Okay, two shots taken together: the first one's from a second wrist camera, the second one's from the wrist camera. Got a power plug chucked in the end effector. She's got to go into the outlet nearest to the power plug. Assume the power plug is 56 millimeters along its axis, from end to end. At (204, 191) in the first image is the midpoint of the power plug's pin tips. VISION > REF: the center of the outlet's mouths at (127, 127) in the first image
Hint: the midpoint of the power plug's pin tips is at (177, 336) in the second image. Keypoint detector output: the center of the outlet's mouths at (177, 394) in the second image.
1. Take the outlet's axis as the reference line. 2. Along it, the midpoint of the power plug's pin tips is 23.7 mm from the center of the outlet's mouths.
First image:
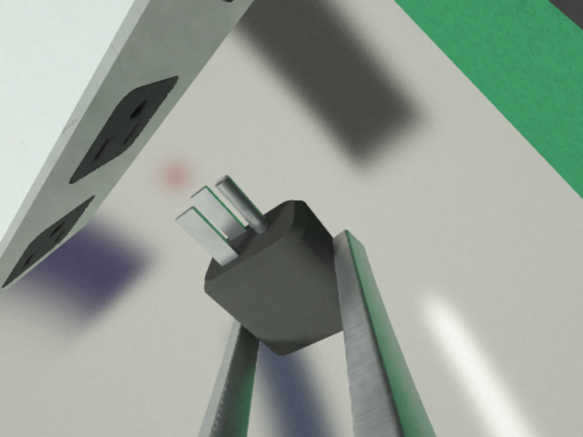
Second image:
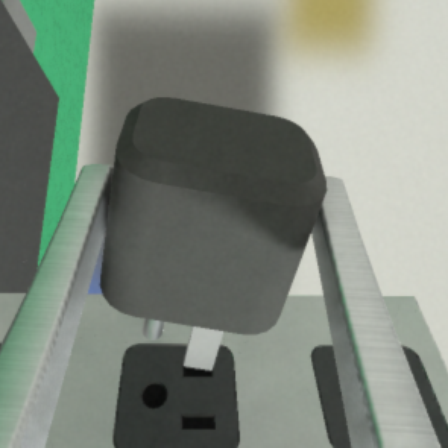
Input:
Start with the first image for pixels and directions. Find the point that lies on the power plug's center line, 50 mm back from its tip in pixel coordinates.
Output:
(309, 302)

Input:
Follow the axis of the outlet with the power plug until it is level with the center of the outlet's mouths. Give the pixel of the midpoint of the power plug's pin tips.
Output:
(127, 127)

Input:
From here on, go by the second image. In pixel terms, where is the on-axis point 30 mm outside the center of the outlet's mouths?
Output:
(177, 317)

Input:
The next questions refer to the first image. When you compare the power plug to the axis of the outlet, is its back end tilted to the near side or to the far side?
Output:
far side

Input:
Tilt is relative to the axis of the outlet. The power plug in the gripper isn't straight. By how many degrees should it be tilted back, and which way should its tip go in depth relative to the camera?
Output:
6°, tip away from the camera

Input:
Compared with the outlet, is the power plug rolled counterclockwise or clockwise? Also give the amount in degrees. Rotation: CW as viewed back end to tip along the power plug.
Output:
clockwise, 4 degrees

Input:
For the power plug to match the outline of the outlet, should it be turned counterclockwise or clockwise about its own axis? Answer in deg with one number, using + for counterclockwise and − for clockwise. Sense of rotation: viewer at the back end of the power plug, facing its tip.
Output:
4

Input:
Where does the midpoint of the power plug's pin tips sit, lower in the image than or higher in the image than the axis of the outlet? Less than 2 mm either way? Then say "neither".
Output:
neither

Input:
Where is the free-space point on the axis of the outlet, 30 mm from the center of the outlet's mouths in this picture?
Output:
(222, 206)

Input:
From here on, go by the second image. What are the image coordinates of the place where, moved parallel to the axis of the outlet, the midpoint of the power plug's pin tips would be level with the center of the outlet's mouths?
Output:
(176, 395)

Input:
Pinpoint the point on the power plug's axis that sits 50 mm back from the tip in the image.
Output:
(218, 163)

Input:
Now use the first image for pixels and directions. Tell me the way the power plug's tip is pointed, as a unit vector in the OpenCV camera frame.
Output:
[-0.59, -0.71, -0.38]
